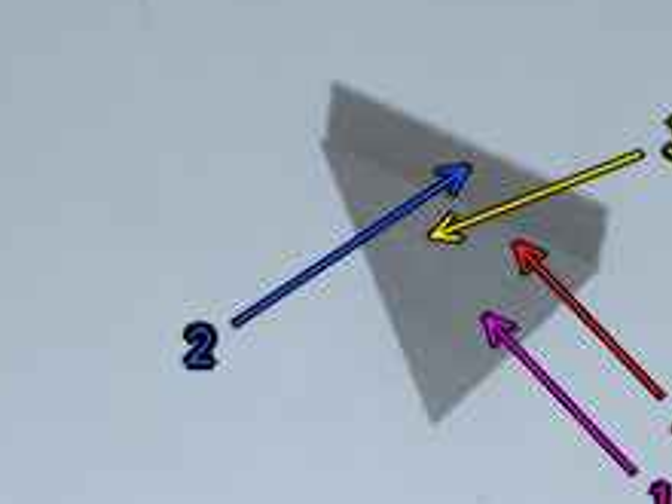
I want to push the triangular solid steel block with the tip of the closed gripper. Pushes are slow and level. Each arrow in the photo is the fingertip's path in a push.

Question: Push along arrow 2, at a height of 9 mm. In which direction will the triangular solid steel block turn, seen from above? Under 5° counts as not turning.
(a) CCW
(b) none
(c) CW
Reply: c
